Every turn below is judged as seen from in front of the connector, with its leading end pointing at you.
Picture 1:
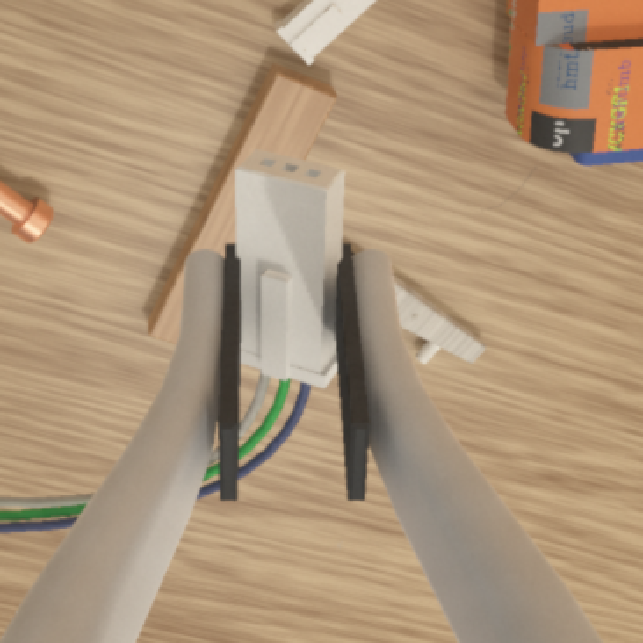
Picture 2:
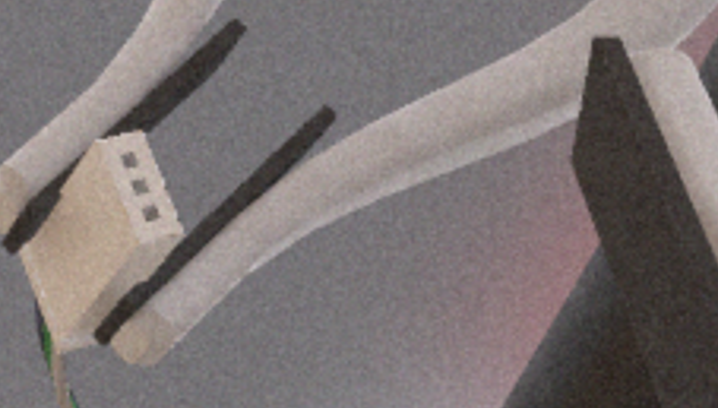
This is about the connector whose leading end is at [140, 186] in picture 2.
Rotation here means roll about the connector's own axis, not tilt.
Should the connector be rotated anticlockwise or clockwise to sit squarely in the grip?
Anticlockwise
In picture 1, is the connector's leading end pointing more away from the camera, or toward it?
Toward
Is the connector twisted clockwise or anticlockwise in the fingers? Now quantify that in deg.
Clockwise, 26°
